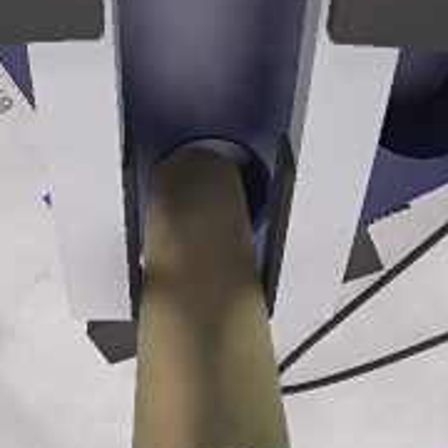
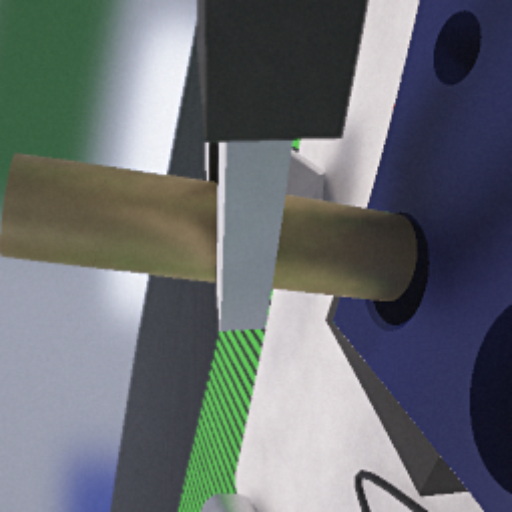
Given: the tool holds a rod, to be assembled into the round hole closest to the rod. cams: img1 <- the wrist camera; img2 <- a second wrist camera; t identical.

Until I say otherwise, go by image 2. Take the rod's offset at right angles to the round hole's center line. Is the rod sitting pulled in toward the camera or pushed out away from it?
Pushed out away from the camera, 1.8 mm.
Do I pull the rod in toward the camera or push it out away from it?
Pull it in toward the camera, 1.8 mm.
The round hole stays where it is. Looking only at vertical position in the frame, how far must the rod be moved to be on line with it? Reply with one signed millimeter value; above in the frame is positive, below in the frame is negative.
-3.7 mm
